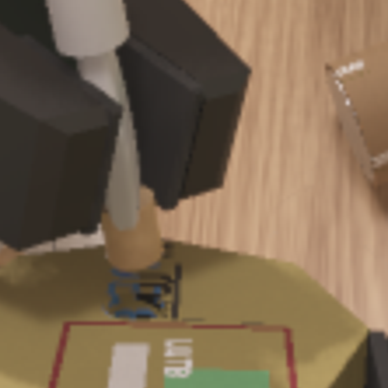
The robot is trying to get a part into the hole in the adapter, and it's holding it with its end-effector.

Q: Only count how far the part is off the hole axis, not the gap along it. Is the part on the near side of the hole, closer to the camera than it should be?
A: No
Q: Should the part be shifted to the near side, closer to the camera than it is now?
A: Yes
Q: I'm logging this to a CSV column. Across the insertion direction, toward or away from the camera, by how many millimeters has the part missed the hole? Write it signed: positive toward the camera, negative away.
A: -3
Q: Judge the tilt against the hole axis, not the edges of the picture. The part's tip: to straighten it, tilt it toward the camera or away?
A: Toward, by 9°.
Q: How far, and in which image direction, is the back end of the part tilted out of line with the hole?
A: 10° to the left
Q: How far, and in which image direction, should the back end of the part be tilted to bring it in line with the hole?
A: 10° to the right
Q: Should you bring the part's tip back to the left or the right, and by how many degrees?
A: The left, 10°
